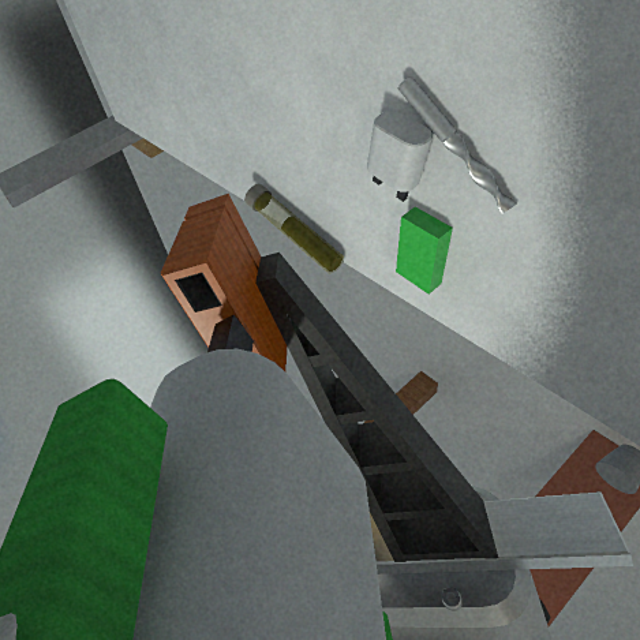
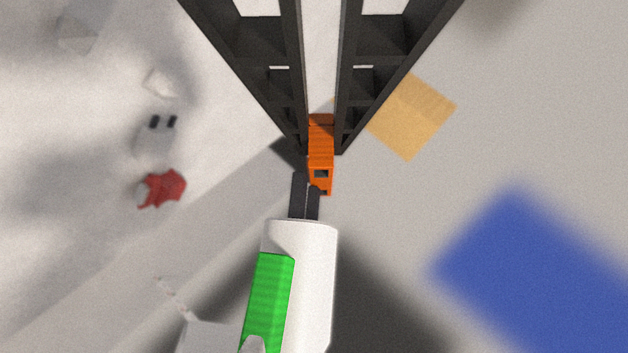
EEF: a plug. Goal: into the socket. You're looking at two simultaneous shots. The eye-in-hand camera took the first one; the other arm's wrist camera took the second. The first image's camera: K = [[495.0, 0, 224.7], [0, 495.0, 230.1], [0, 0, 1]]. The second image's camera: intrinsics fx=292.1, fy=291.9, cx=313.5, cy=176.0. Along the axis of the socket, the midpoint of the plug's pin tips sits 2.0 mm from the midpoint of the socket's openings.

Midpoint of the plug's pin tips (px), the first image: (268, 374)
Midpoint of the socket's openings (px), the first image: (225, 337)
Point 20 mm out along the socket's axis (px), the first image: (204, 434)
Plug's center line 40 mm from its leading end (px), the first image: (245, 614)
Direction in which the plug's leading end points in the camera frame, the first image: [0.14, -0.40, 0.90]
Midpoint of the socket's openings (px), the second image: (321, 184)
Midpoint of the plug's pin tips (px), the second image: (308, 180)
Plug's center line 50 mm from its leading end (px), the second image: (294, 324)
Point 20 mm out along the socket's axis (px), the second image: (321, 232)
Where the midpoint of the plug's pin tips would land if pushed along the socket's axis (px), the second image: (308, 175)
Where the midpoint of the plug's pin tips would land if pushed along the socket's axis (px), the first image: (269, 365)

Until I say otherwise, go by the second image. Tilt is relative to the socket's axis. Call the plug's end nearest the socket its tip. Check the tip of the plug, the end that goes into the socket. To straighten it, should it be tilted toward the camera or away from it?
Away from it

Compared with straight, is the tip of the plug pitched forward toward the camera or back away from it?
The tip is pitched forward toward the camera.

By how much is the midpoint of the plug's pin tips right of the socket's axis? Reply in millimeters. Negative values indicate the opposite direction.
-5

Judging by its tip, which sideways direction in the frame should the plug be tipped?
Left

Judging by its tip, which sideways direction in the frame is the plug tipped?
Right

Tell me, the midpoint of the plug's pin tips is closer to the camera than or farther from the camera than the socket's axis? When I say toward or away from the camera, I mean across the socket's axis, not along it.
Closer

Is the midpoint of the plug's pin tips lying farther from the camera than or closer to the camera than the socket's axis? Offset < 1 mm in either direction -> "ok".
Closer

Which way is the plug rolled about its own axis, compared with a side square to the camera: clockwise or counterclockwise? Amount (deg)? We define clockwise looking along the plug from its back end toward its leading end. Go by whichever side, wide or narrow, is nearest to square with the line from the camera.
Counterclockwise, 15 degrees

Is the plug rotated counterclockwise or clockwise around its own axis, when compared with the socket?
Counterclockwise

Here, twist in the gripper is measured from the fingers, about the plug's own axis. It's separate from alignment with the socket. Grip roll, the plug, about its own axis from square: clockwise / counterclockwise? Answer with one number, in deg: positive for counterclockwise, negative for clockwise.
0

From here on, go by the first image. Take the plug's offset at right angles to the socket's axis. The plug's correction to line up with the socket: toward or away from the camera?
Toward

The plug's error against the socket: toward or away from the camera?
Away
